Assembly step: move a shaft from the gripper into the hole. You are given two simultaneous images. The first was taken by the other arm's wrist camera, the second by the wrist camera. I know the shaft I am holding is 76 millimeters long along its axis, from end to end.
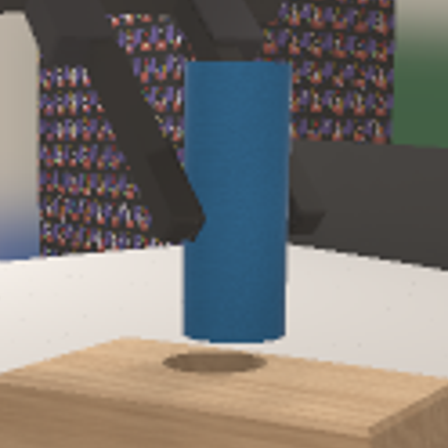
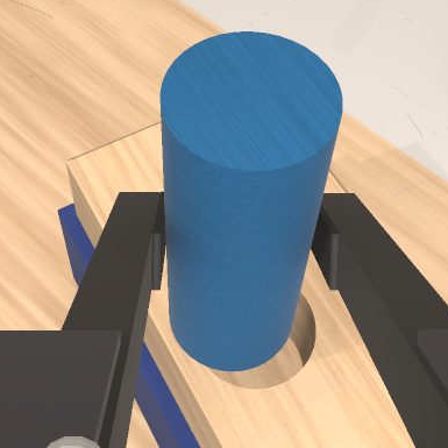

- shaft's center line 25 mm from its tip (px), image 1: x=235, y=245
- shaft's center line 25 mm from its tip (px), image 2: x=236, y=256
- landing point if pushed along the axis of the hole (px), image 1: x=233, y=360
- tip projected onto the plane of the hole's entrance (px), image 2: x=230, y=324
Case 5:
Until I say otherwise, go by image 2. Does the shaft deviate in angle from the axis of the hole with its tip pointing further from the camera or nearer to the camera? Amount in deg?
0.7° nearer
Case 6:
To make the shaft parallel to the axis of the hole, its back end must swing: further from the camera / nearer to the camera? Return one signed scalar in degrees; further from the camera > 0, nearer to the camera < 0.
-0.7
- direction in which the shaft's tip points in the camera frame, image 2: [-0.05, 0.64, 0.77]
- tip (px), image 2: x=231, y=310
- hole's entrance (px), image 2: x=254, y=326
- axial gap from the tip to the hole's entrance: 7.8 mm
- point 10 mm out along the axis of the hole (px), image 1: x=214, y=327
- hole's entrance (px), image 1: x=214, y=362
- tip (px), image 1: x=233, y=333
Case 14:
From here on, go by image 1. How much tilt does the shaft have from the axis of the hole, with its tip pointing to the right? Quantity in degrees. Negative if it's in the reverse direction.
-0.3
